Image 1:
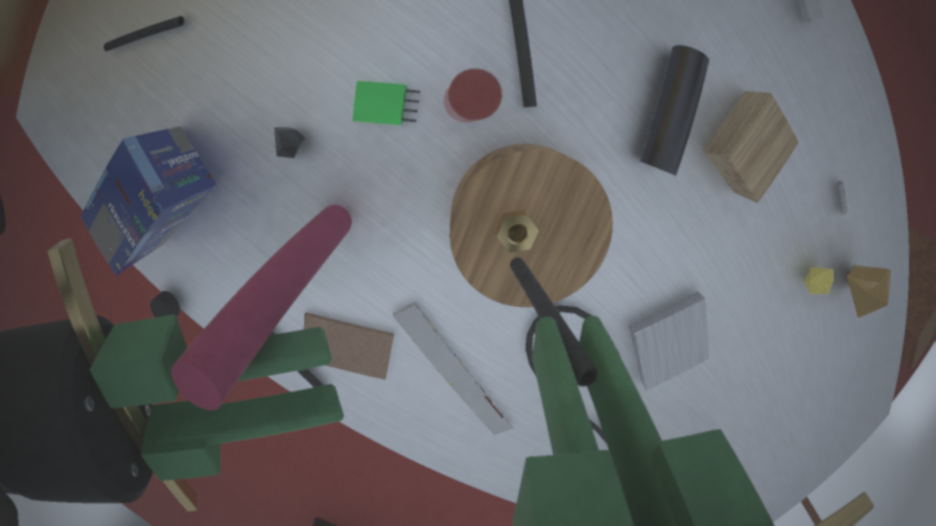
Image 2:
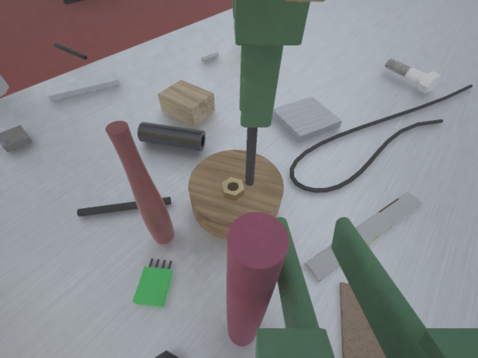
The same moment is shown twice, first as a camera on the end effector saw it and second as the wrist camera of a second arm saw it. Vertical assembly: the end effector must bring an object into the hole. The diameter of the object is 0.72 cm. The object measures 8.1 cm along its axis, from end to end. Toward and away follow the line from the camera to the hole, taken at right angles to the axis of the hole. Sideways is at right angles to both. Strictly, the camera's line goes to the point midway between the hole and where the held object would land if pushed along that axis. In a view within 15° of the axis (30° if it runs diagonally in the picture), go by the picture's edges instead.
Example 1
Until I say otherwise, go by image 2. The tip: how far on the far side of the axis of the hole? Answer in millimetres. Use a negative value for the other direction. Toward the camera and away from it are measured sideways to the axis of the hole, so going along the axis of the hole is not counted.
0.8
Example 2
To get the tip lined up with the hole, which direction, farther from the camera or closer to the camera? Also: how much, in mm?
0.8 mm closer
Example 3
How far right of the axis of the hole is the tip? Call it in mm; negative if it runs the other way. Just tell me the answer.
13.4
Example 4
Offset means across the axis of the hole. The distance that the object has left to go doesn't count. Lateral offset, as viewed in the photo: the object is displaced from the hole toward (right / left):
Right
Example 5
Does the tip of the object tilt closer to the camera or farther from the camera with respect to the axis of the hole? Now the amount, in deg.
6° closer
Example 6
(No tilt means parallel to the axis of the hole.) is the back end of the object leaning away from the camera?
yes
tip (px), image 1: x=517, y=264
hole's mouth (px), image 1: x=518, y=234
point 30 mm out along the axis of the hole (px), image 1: x=529, y=260
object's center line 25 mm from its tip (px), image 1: x=532, y=288
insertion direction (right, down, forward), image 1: [-0.03, -0.41, 0.91]
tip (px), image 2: x=249, y=182
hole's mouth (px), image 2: x=232, y=185
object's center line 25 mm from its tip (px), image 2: x=250, y=159
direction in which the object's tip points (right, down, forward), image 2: [-0.01, 0.72, 0.69]
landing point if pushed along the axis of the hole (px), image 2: x=249, y=185
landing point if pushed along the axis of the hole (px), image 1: x=515, y=260
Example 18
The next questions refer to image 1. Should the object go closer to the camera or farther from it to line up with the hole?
Closer
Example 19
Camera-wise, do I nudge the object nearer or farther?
nearer
